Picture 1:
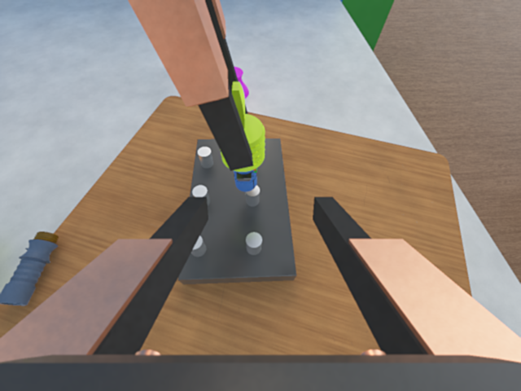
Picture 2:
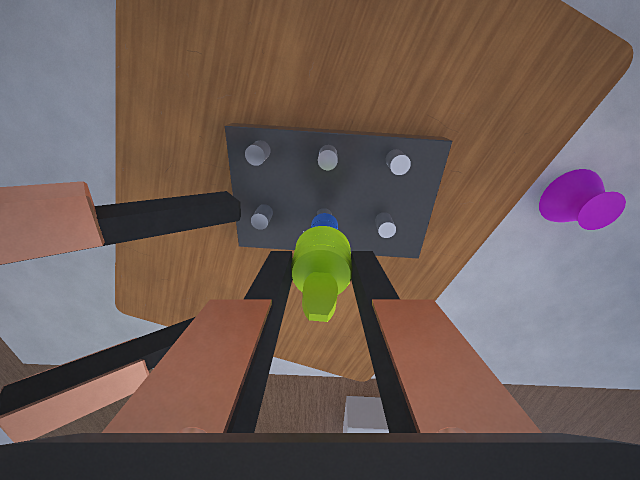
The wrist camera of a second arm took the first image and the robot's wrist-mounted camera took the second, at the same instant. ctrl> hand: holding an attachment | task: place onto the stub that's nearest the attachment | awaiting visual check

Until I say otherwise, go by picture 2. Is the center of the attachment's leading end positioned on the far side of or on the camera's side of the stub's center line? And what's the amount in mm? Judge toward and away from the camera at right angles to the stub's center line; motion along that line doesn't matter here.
6.2 mm to the camera's side
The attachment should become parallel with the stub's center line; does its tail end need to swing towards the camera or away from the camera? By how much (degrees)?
2 deg away
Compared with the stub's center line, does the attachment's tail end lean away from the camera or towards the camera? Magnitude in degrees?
2 deg towards
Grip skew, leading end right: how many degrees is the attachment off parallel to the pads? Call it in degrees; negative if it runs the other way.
2
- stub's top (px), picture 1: [252, 190]
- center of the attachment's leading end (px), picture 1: [246, 182]
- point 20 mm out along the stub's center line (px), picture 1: [252, 178]
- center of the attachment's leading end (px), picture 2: [324, 225]
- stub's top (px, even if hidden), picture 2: [323, 226]
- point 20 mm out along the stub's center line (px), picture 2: [322, 237]
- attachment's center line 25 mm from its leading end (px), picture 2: [323, 239]
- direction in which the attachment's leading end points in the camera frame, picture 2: [0.04, -0.48, 0.88]
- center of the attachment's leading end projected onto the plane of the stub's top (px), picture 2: [325, 219]
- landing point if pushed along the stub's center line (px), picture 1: [246, 189]
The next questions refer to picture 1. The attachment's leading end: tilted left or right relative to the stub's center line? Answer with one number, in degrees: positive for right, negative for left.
2
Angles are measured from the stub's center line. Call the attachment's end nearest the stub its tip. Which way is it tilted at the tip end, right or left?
right
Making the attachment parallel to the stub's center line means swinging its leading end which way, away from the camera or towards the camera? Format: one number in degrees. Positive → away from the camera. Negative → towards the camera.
0
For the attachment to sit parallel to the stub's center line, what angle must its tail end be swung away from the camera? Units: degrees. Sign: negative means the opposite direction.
0
